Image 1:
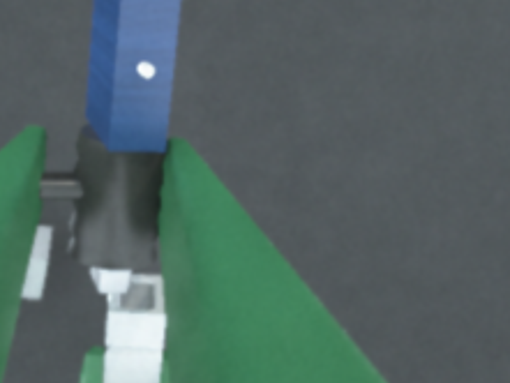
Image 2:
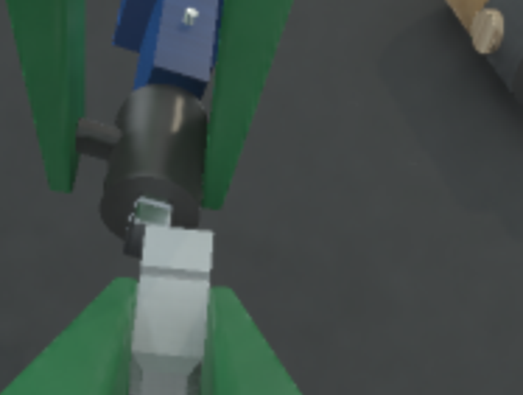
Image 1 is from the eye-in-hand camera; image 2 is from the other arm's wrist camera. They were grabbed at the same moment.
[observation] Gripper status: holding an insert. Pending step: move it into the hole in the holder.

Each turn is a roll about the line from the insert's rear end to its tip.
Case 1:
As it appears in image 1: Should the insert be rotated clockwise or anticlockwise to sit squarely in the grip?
clockwise
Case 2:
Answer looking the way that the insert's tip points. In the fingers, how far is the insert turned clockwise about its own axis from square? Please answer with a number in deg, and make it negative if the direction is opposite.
-13.0
